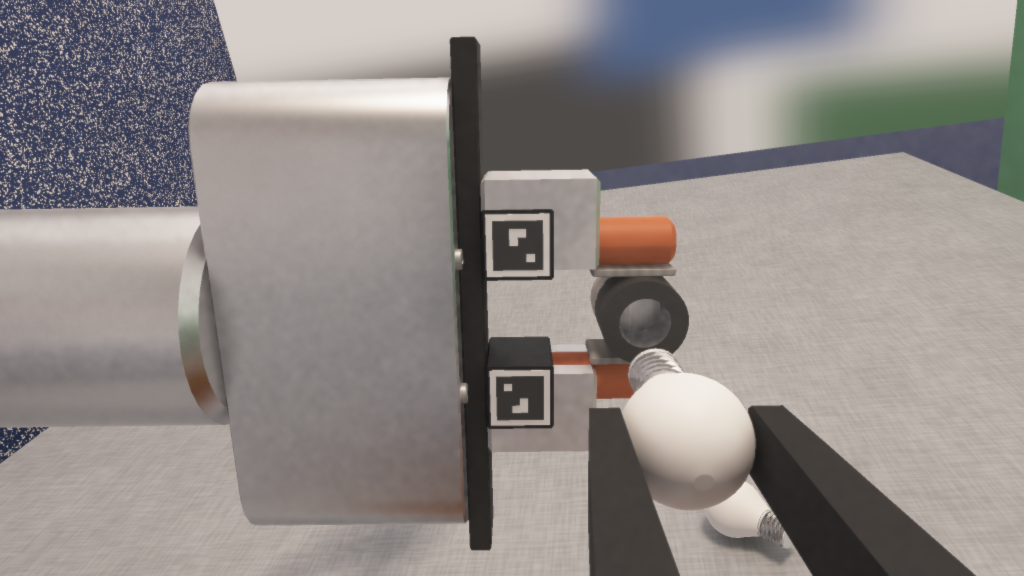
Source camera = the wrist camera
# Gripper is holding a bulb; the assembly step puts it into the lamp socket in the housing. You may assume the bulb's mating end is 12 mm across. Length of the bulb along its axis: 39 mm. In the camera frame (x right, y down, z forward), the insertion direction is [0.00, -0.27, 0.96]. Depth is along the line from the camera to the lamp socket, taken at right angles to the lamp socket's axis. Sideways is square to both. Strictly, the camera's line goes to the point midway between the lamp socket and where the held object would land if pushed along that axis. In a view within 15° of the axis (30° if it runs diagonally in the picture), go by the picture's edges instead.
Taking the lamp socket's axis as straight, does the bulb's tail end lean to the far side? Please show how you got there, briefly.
If it were straight, the bulb would be seen about 25° from end-on
It's seen about 32° from end-on
Its tail end leans 32 - 25 = 7° to the far side, so its leading end points to the near side
So: yes
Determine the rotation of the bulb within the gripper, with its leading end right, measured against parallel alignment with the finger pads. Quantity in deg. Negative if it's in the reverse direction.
-1
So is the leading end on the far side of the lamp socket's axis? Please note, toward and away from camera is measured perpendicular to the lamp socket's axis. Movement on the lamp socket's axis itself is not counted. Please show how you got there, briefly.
Leading end at (653, 370), lamp socket at (645, 323)
Gap along the axis ≈ 12.5 mm
Pushed straight in, it lands at (642, 350)
Its miss has a component of 23.1 px to the far side
Scale that way ≈ 3.84 px/mm
Offset = 23.1 / 3.84 = 6.0 mm
So: yes
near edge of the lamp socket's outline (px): (633, 302)
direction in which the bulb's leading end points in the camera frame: [-0.02, -0.37, 0.93]
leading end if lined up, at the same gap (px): (655, 341)
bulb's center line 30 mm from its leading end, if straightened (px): (686, 434)
